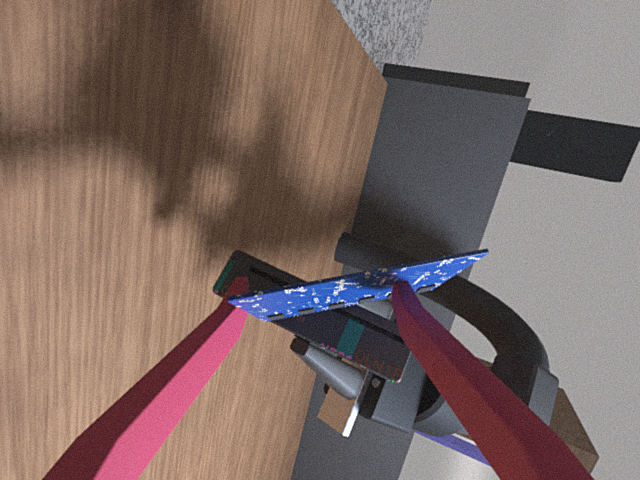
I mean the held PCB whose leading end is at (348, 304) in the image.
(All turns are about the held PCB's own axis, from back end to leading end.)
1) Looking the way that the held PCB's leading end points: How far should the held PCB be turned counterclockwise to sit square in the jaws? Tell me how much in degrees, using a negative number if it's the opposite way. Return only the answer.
-10

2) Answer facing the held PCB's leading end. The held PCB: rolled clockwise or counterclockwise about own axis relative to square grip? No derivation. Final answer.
Clockwise

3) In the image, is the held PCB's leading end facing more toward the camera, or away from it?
Away

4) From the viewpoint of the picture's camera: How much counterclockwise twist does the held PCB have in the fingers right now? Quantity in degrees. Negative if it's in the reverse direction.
10
